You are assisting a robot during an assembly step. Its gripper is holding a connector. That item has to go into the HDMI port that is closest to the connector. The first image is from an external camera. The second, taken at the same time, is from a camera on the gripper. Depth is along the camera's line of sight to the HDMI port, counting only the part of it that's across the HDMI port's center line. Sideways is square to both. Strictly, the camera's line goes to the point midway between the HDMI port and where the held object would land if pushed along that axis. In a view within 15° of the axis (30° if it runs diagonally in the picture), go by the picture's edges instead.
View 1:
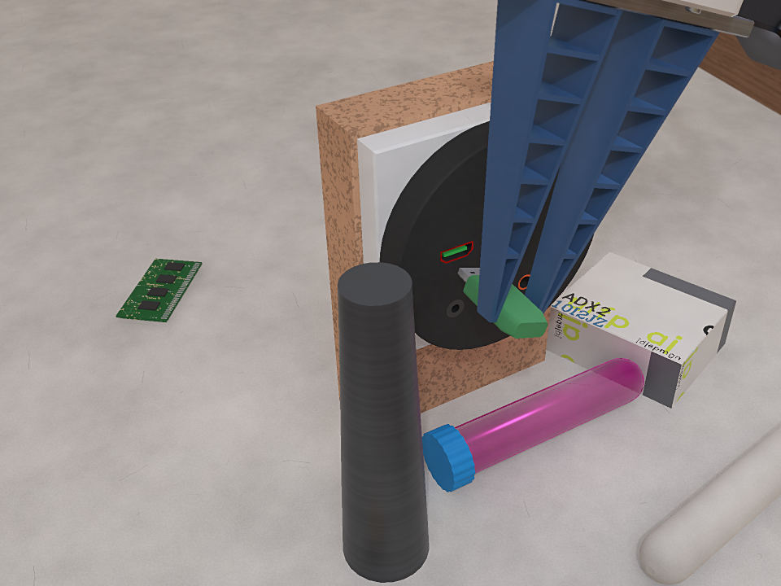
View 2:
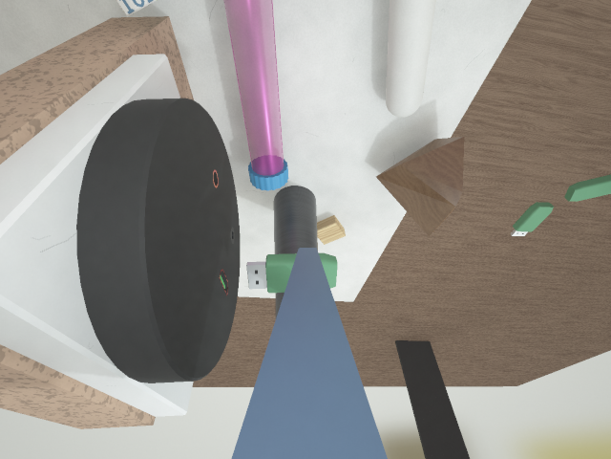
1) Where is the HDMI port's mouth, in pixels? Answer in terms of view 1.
(456, 253)

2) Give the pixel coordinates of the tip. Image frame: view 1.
(471, 272)

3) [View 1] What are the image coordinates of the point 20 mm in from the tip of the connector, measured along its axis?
(498, 298)

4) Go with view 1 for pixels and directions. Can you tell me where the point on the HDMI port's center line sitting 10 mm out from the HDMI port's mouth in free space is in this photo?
(470, 264)

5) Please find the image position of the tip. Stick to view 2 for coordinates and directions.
(248, 274)

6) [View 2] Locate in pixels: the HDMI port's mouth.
(224, 281)

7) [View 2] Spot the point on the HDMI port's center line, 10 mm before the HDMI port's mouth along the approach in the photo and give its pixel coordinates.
(245, 280)

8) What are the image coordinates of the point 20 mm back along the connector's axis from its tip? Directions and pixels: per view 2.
(289, 273)

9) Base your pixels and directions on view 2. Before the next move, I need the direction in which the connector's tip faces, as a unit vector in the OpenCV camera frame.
[-1.00, 0.02, -0.06]

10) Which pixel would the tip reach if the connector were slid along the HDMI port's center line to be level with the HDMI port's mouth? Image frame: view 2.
(225, 275)

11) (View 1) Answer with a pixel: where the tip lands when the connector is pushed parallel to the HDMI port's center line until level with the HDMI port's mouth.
(456, 259)

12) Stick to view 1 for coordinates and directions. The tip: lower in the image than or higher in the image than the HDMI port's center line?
lower

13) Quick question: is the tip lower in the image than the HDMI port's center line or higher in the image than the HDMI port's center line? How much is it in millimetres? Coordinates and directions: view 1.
lower, 2.0 mm

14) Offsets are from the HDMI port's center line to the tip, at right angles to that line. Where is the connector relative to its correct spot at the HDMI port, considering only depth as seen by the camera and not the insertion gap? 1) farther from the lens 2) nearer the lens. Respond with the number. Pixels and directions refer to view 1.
1

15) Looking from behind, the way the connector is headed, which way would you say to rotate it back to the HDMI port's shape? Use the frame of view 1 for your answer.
Counterclockwise.

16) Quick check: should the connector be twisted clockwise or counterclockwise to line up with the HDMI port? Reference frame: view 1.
counterclockwise

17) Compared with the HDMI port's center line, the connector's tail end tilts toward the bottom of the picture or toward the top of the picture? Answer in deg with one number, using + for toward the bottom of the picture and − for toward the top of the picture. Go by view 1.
+2

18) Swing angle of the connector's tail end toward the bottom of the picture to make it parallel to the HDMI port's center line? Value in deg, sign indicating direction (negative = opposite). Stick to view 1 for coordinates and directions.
-2

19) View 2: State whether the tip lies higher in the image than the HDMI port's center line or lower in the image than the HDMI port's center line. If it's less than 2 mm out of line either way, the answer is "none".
higher
